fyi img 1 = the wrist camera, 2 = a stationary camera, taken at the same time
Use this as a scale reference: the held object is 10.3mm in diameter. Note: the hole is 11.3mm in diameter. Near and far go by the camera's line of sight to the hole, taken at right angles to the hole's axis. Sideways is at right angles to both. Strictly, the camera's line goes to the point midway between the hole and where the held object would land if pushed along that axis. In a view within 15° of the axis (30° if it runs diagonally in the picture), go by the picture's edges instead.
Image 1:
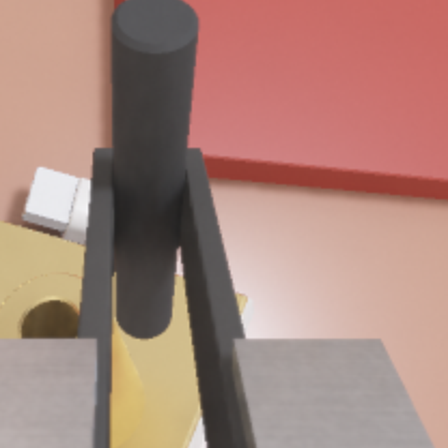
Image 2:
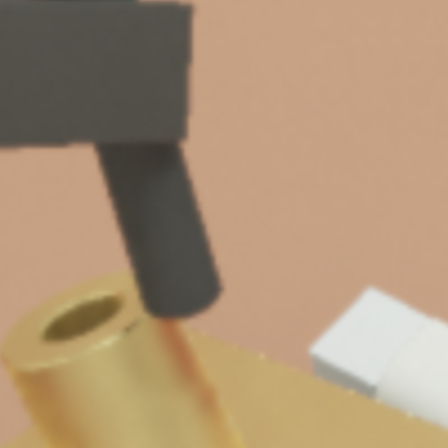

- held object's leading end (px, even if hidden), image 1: (143, 315)
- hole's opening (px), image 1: (49, 325)
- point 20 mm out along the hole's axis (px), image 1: (18, 272)
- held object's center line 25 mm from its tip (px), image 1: (146, 241)
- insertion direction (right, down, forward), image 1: [0.20, 0.62, 0.76]
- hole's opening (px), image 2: (81, 316)
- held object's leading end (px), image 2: (184, 302)
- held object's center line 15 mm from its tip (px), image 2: (153, 199)
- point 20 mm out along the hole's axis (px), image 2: (14, 182)
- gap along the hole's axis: 1 mm
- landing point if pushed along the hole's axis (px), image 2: (187, 308)
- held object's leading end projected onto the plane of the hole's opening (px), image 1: (144, 317)
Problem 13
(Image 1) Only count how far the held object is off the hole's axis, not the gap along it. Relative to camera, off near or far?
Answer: Near
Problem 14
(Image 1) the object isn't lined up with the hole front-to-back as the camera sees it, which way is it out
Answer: forward, toward the camera
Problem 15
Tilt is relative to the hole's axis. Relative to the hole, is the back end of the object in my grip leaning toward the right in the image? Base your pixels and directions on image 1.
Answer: Yes
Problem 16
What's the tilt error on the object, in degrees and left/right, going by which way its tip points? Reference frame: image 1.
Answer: 10.3° left
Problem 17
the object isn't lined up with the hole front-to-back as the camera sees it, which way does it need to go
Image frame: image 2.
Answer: back, away from the camera
